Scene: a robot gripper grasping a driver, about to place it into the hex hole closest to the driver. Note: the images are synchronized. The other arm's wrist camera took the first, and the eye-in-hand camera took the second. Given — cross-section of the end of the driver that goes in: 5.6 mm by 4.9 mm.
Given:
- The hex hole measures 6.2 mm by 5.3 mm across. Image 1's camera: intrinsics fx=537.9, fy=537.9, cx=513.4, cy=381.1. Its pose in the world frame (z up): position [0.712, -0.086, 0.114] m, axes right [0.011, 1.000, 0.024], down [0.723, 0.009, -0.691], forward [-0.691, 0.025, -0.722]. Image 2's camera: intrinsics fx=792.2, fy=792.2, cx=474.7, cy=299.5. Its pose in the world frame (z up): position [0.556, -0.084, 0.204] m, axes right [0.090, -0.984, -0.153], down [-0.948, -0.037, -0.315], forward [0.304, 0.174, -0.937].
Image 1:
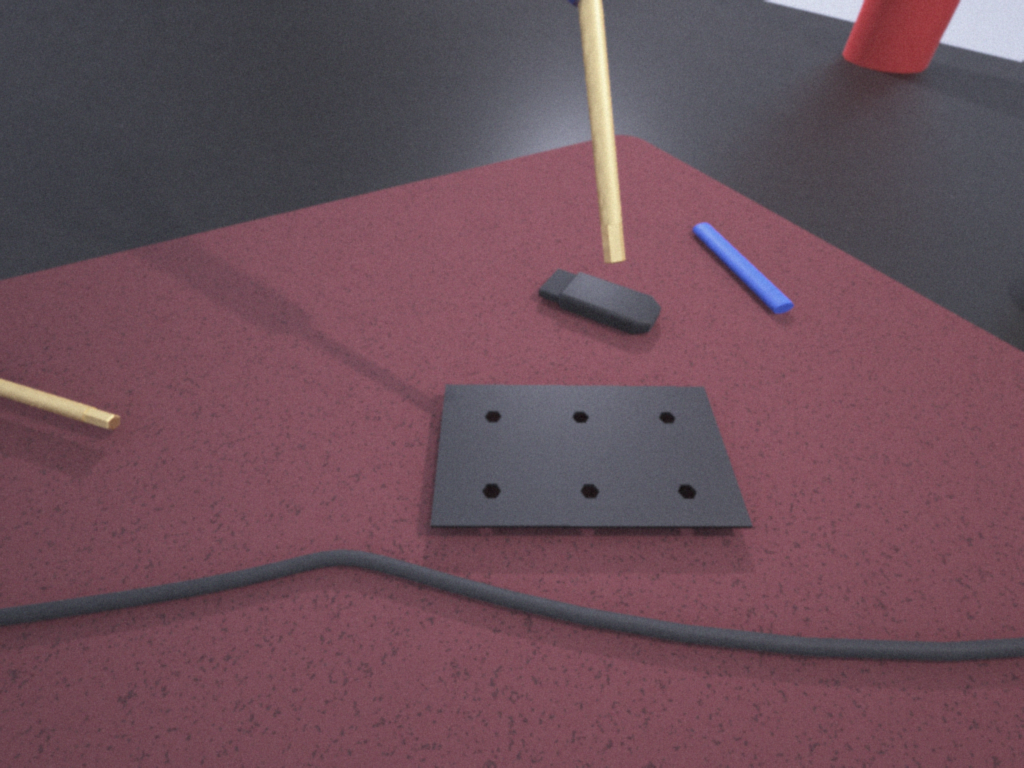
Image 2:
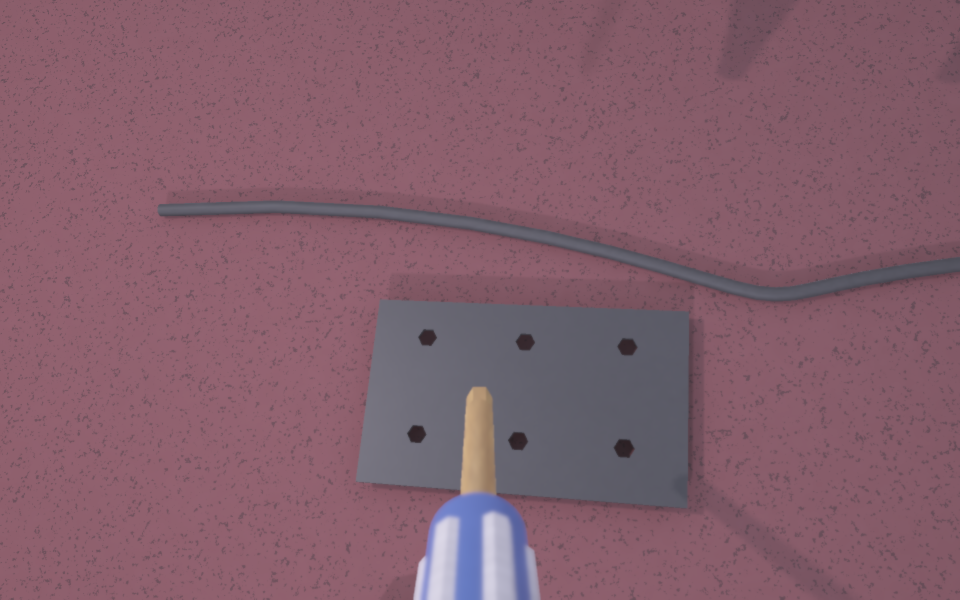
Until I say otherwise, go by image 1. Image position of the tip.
(615, 262)
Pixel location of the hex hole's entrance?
(580, 417)
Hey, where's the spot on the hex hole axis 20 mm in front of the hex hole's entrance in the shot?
(587, 378)
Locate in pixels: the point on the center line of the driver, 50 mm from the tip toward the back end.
(594, 53)
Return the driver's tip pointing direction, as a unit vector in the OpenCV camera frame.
[0.15, 0.94, 0.29]
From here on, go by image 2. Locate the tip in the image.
(479, 396)
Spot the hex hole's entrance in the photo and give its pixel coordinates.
(518, 440)
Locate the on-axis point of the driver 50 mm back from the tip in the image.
(478, 495)
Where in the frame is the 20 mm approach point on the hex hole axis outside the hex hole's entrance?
(510, 430)
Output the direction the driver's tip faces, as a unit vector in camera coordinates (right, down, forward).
[0.01, -0.19, 0.98]
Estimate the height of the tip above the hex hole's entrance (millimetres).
64.8 mm
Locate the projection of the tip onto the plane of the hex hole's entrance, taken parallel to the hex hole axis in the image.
(511, 440)
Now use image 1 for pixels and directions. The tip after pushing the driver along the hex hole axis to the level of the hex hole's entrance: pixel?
(585, 417)
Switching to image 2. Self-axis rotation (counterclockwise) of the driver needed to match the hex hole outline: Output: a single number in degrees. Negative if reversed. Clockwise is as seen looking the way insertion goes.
-2
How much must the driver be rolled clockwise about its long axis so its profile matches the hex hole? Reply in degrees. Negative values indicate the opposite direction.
2
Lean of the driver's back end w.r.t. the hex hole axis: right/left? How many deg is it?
right, 7°
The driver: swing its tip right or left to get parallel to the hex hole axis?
right
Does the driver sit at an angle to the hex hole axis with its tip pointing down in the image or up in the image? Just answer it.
up
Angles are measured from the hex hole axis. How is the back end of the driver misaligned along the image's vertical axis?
Tilted down
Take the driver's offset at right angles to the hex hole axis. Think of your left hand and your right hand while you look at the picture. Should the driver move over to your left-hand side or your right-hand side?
It should move over to the right-hand side.
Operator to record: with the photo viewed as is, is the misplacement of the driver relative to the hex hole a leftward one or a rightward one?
Leftward
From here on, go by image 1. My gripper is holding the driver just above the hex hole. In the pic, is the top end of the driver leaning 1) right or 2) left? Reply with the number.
2
